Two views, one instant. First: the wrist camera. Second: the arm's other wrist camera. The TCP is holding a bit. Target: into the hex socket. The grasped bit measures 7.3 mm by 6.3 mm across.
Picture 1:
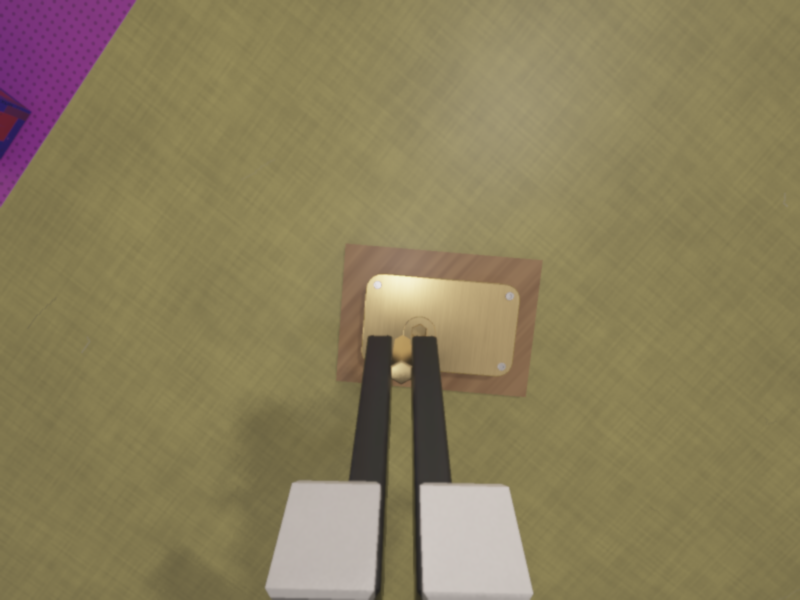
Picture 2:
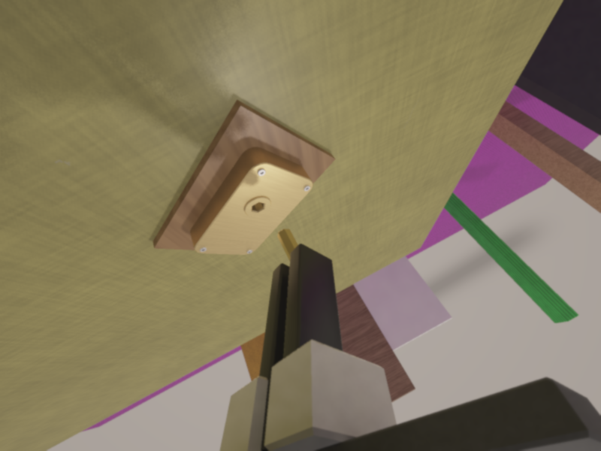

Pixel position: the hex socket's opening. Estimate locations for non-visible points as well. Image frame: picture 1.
(419, 333)
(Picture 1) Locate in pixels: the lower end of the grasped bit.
(402, 343)
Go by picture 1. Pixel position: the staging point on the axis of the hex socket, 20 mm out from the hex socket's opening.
(421, 342)
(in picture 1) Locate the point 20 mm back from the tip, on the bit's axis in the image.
(402, 356)
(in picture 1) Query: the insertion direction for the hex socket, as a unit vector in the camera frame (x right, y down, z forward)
[0.01, -0.09, 1.00]
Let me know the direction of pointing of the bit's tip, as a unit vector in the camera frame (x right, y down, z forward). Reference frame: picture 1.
[0.02, -0.09, 1.00]
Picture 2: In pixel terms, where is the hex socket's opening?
(258, 207)
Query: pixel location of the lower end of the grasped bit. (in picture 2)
(283, 232)
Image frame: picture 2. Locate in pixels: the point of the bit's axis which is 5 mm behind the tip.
(287, 240)
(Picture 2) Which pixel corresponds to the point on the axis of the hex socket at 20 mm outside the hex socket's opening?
(271, 235)
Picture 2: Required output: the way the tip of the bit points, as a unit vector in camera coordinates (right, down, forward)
[-0.43, -0.76, 0.49]
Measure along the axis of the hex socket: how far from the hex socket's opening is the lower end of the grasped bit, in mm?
24.5 mm
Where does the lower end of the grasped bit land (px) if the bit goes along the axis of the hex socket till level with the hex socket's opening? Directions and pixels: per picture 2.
(265, 197)
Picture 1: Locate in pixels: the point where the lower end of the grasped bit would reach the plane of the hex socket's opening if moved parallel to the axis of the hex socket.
(402, 332)
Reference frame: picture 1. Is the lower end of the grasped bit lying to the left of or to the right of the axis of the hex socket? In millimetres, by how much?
8.0 mm left
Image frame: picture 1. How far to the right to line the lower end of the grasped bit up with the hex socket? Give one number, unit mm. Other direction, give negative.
8.0
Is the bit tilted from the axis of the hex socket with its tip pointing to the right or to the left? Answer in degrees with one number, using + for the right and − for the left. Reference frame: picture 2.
-1
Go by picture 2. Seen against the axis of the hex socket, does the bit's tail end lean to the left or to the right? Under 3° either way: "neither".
neither
